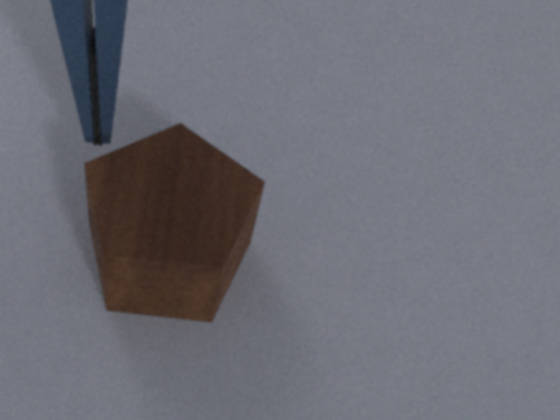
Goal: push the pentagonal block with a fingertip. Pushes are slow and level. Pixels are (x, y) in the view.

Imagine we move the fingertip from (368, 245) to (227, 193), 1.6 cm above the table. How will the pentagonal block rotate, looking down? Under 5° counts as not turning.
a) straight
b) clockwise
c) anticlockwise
c
